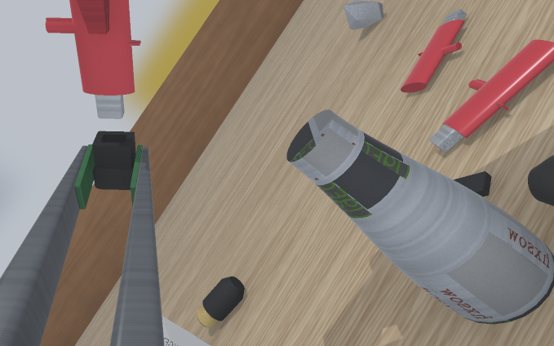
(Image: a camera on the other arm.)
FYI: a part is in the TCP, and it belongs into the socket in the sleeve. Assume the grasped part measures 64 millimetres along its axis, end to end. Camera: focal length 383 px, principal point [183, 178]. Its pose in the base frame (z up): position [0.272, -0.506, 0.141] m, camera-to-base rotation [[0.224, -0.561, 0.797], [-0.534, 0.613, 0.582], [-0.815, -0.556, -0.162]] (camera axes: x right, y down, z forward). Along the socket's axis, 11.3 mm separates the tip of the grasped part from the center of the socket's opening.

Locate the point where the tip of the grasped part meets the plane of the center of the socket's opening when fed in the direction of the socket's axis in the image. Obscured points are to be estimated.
[113, 138]
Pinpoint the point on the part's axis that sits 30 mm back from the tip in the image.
[103, 44]
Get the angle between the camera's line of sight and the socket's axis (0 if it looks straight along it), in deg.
61.1°
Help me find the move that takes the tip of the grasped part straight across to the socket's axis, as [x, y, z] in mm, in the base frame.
[0.0, 0.0, 0.0]
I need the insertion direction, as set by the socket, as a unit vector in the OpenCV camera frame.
[-0.01, 0.82, 0.58]
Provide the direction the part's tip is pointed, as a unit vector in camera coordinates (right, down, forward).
[-0.01, 0.82, 0.58]
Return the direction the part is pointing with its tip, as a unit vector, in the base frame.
[0.00, 0.84, -0.54]
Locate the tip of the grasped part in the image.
[111, 115]
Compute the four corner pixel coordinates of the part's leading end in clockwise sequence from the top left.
[101, 111], [124, 112], [121, 119], [98, 118]
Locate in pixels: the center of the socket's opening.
[113, 138]
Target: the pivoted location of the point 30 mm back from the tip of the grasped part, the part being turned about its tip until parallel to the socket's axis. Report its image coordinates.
[103, 44]
